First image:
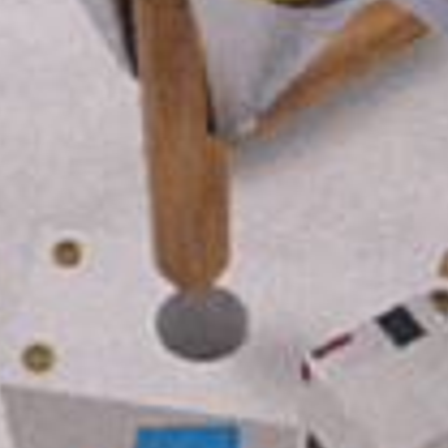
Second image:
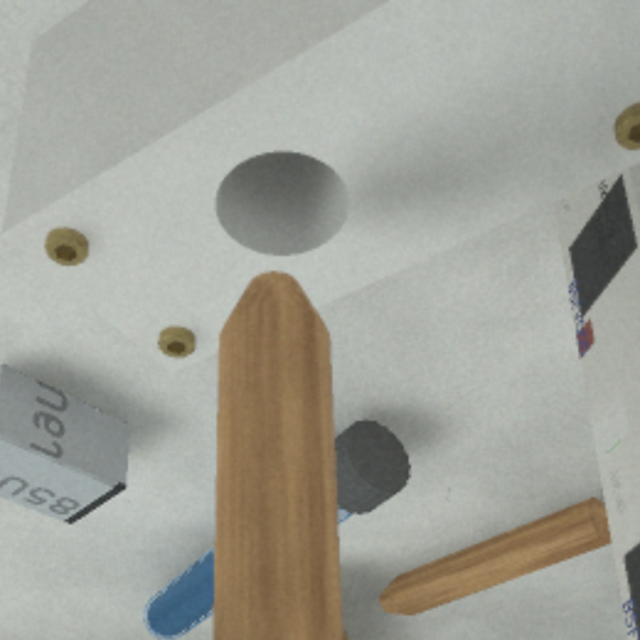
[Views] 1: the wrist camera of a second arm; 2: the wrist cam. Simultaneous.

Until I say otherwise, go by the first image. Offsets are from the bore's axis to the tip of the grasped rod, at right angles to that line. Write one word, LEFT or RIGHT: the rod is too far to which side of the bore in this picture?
LEFT
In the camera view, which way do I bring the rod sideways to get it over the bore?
To the right
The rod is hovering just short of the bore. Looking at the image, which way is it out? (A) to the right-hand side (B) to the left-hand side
B
